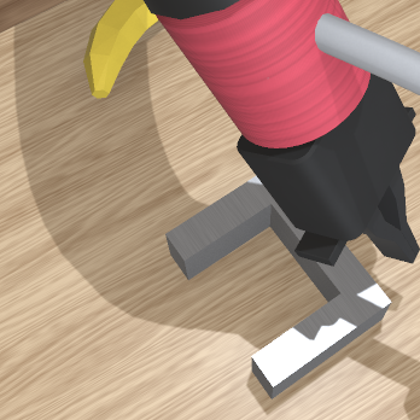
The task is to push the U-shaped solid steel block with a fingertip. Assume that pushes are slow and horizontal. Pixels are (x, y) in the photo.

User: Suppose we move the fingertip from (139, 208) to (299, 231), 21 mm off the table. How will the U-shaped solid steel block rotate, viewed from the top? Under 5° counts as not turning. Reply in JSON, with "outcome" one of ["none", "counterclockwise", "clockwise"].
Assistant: {"outcome": "clockwise"}
